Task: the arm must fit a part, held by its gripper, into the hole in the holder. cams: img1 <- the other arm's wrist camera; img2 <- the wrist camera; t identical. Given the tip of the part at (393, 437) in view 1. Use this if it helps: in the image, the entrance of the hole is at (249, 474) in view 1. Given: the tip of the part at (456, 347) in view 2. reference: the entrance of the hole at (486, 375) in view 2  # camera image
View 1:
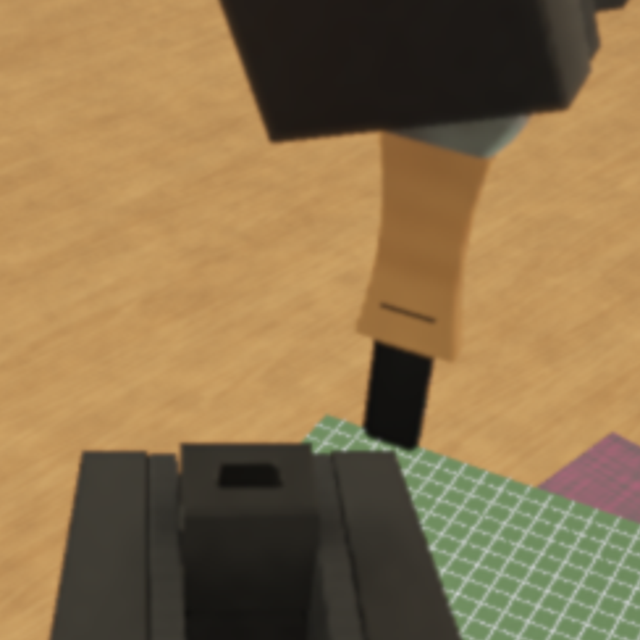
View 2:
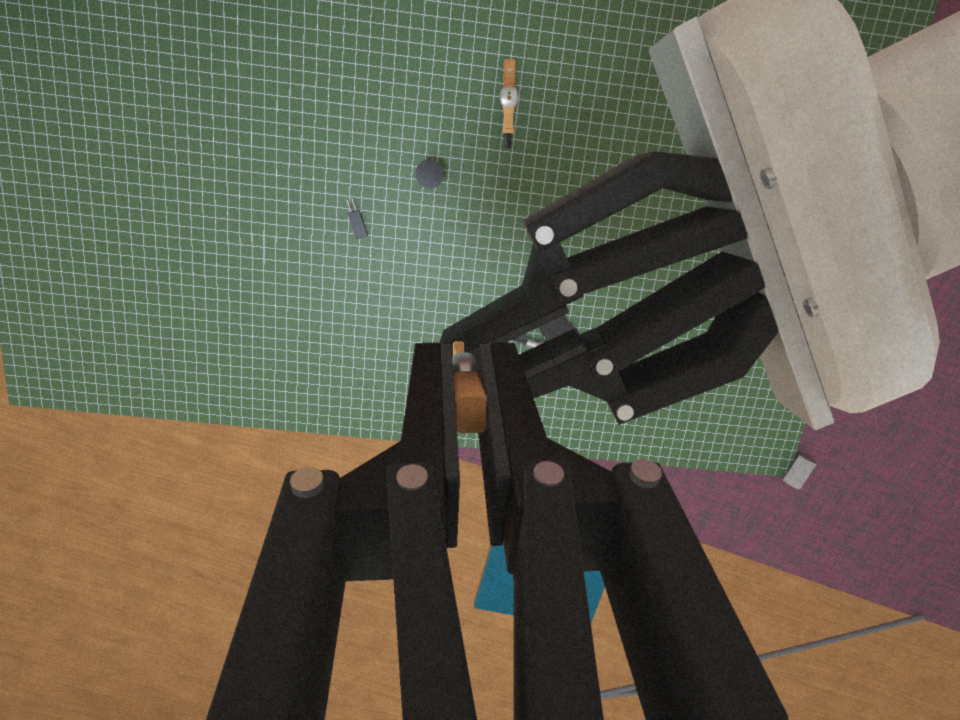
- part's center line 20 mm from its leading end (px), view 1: (428, 204)
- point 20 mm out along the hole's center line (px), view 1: (264, 238)
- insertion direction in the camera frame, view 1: [-0.06, 0.72, 0.69]
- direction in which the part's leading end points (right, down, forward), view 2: [-0.09, -0.25, 0.96]
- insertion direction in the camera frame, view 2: [-0.09, -0.25, 0.96]
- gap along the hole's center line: 0.3 mm
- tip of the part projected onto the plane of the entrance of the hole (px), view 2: (456, 347)
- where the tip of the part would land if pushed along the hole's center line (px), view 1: (392, 440)

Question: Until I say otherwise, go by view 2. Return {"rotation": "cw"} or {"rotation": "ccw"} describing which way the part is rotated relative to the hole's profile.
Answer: {"rotation": "cw"}

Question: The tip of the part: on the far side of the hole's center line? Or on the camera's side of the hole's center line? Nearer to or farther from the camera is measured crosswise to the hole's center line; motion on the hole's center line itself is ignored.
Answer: camera's side

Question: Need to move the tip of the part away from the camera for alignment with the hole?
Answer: yes

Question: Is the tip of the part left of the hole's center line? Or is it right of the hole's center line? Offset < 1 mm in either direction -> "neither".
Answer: left

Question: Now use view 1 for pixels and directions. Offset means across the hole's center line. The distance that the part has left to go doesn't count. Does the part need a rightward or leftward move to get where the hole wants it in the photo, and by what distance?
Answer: Leftward, 10.2 mm
